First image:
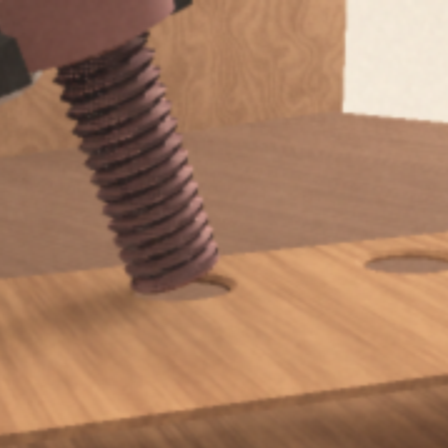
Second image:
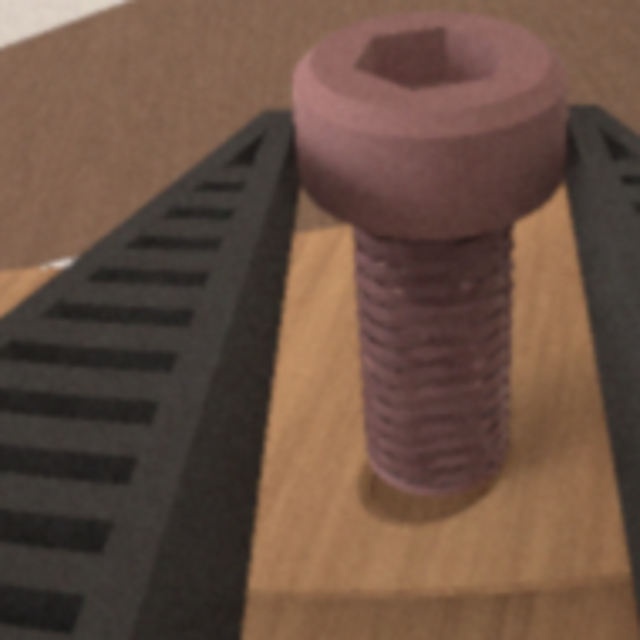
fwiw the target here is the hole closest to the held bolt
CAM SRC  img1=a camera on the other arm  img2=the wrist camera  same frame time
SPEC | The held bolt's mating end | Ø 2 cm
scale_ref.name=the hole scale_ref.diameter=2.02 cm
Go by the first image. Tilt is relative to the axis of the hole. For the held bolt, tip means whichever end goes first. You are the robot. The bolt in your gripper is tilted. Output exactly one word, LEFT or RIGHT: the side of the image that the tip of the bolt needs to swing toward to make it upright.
LEFT
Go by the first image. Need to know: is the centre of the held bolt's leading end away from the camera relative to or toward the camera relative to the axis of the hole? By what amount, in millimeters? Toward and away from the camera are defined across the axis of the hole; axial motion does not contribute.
Toward, 0.6 mm
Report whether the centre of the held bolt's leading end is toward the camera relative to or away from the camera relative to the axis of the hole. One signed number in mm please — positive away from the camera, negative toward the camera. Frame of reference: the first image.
-0.6
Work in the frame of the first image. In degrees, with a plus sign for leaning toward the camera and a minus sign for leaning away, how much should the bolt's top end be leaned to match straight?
-7°
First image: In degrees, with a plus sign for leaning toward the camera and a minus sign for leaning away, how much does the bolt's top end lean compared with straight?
+7°
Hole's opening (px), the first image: (181, 286)
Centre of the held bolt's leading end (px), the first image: (175, 272)
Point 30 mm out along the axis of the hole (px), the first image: (176, 131)
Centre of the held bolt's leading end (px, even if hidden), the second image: (437, 449)
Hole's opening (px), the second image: (436, 466)
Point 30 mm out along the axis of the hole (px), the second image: (358, 307)
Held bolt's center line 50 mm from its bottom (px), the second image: (431, 141)
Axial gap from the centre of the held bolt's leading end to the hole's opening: 3.0 mm
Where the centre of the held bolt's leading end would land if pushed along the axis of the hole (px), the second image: (444, 464)
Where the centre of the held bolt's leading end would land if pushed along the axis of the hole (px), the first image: (176, 287)
